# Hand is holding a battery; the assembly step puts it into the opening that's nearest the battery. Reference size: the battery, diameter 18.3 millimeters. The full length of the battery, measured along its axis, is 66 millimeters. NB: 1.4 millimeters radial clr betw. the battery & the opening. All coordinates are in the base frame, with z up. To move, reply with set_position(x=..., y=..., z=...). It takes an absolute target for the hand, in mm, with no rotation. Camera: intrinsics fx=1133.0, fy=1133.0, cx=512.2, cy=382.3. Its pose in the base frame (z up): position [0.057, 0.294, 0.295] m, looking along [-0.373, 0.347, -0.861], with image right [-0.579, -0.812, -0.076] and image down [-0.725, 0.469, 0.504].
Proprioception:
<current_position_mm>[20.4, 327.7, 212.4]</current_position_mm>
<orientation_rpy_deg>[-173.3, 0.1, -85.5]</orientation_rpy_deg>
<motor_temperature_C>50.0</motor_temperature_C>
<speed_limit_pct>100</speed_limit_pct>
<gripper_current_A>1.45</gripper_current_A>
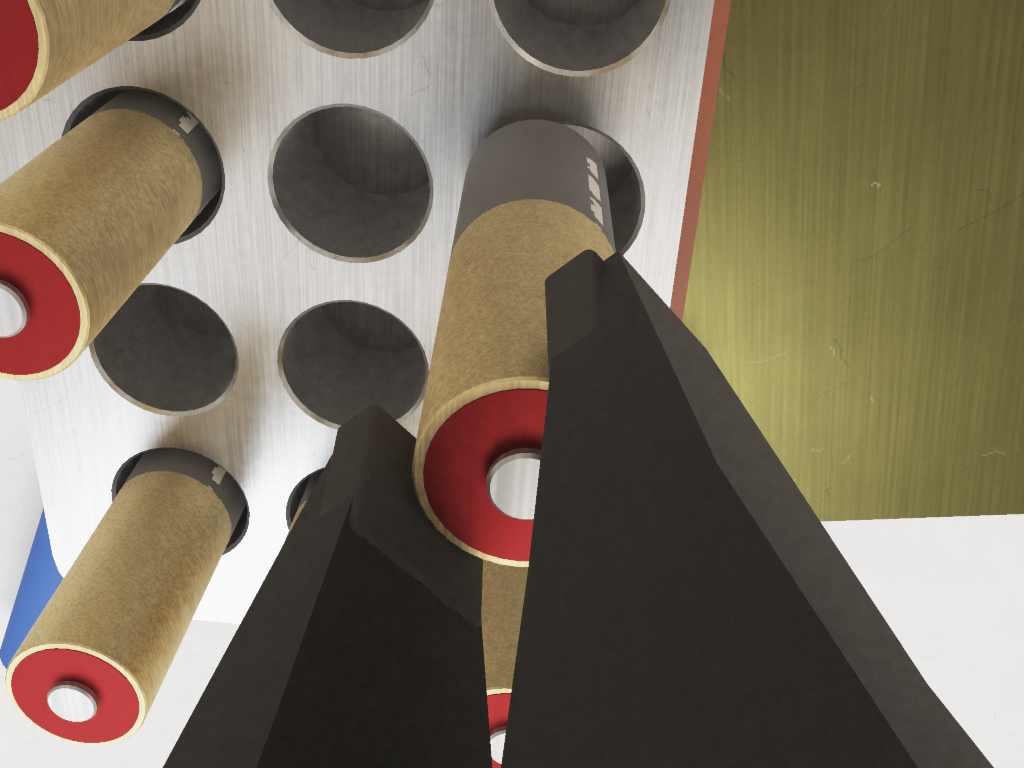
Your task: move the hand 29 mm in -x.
set_position(x=-8.6, y=327.7, z=212.4)

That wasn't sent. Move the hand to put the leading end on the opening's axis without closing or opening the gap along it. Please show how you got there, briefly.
Now at [20.4, 327.7, 212.4]
Move by [-4.3, -0.9, 0.0]
x: 20.4 - 4.3 = 16.1
y: 327.7 - 0.9 = 326.8
z: 212.4 + 0.0 = 212.4
So: set_position(x=16.1, y=326.8, z=212.4)

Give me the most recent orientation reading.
[-173.3, 0.1, -85.5]
